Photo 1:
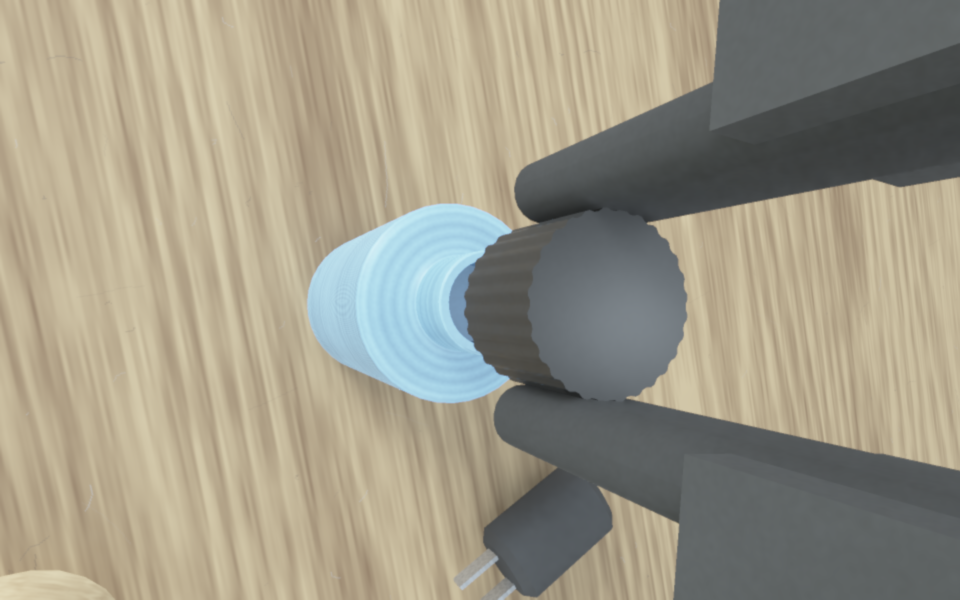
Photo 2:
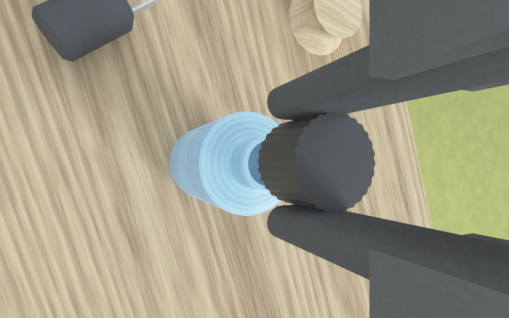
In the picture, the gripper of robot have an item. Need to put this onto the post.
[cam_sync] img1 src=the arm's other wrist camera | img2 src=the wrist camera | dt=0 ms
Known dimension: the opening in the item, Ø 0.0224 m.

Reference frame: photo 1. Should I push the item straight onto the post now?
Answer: Yes. It's lined up and straight, so slide it straight on.
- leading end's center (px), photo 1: [536, 305]
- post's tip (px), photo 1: [489, 302]
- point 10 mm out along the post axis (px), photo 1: [512, 302]
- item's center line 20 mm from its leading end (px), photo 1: [609, 305]
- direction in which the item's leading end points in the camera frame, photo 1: [-0.41, 0.00, 0.91]
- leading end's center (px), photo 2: [294, 162]
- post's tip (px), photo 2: [268, 163]
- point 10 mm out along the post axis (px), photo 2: [282, 163]
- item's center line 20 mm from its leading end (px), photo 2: [335, 162]
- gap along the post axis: 18 mm
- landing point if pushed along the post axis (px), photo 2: [268, 162]
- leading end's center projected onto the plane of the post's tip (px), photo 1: [489, 305]
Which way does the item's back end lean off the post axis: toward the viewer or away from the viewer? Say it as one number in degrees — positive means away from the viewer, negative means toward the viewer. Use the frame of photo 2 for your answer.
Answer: 0
